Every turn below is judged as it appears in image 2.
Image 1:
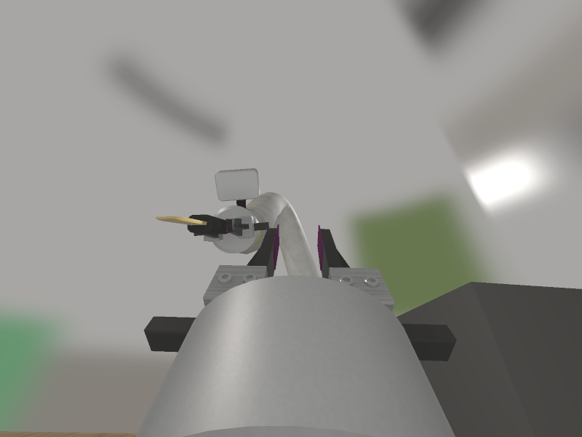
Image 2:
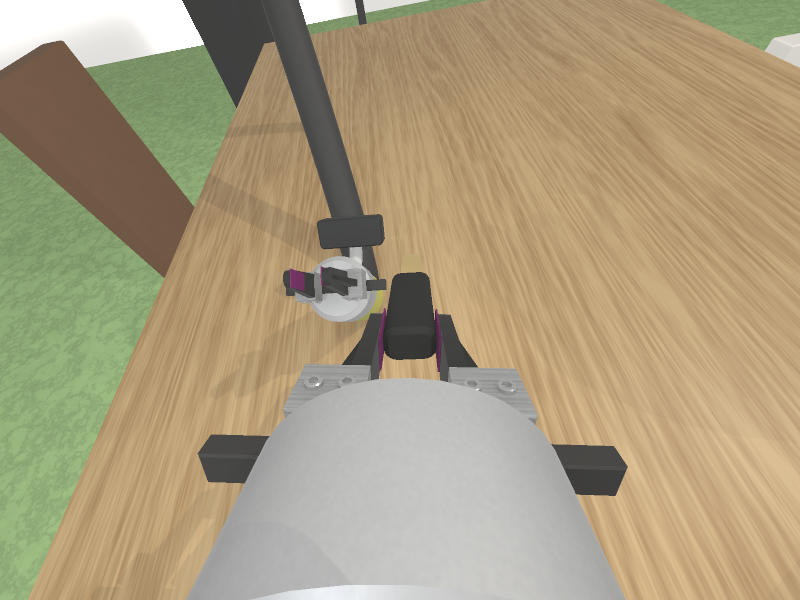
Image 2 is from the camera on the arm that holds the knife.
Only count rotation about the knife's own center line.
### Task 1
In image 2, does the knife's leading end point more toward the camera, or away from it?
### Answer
Away
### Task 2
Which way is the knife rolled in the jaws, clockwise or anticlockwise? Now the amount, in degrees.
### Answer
Anticlockwise, 4°
